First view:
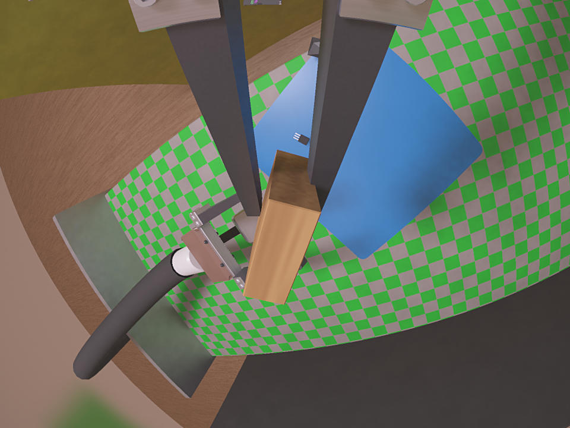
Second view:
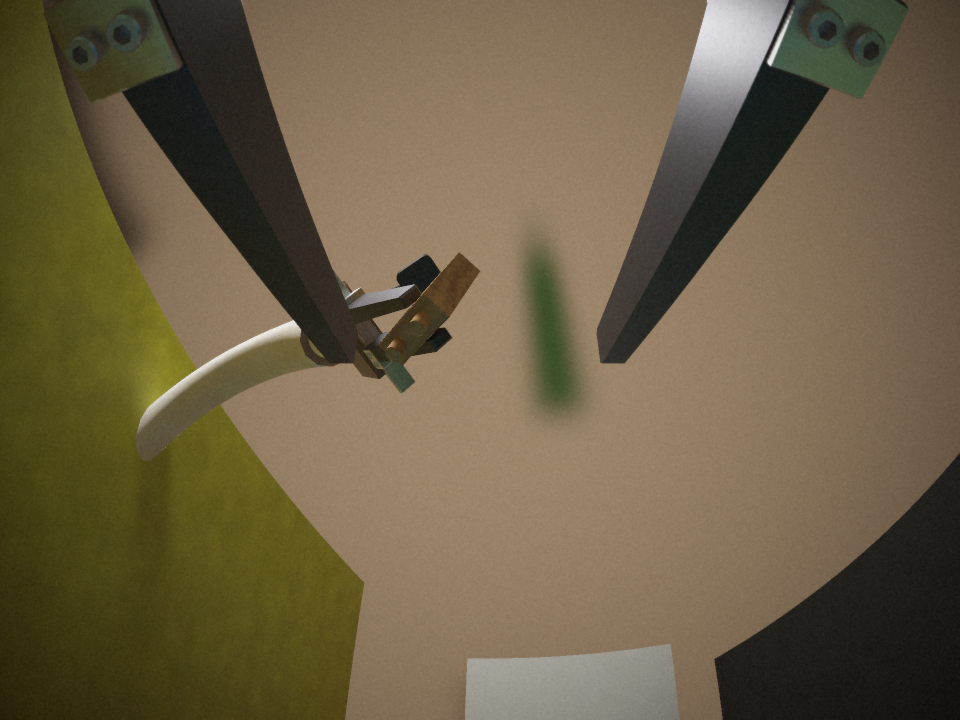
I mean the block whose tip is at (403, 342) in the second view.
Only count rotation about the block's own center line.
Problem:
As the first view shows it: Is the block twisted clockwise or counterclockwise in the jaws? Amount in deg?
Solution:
16° clockwise
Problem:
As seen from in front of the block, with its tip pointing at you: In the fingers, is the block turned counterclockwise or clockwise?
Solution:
counterclockwise
